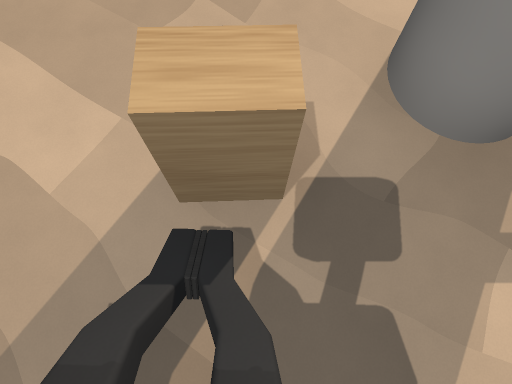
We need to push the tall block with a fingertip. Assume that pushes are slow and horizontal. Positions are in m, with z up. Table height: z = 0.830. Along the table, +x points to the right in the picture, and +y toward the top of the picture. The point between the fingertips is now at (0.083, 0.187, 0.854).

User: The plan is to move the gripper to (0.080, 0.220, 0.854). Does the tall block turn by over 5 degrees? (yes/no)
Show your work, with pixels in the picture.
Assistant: The push goes from (202, 239) to (200, 164).
In the picture, it goes mostly up.
The center of mass is at (226, 131). Projected to the push's height, it's at (227, 147).
The push's line passes left of the center of mass.
Pushing up, left of the center of mass, turns it clockwise.
Answer: yes

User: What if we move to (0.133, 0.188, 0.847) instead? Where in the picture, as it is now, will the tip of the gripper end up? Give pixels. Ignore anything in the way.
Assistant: (328, 241)

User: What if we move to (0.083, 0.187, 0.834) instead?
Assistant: (208, 250)
